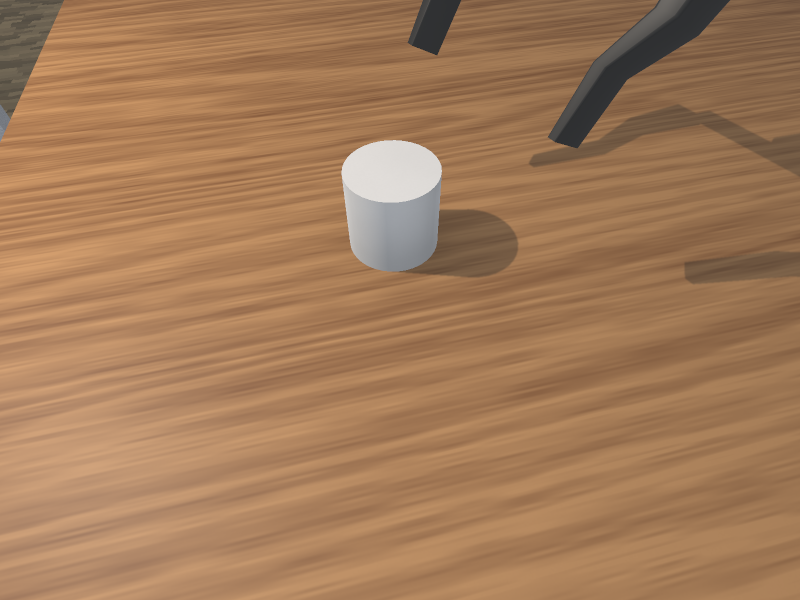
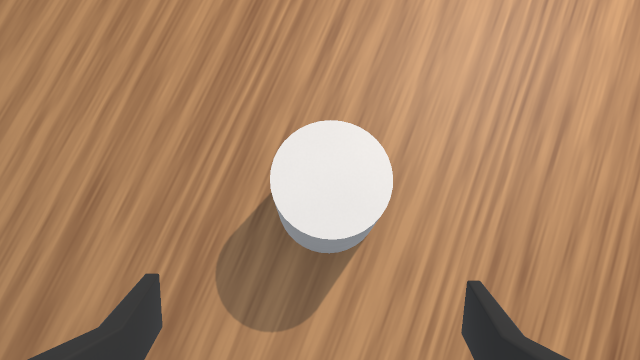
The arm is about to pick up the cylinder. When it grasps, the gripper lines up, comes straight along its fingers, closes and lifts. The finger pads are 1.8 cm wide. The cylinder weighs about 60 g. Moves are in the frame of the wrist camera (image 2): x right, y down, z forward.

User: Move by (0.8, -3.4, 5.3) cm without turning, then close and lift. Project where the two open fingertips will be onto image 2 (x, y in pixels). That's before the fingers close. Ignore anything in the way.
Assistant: (223, 183) and (446, 188)

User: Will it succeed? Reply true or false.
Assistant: true

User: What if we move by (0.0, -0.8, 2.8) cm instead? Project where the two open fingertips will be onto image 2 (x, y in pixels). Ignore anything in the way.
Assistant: (186, 259) and (441, 265)

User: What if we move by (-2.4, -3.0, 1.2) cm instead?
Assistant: (97, 195) and (377, 201)
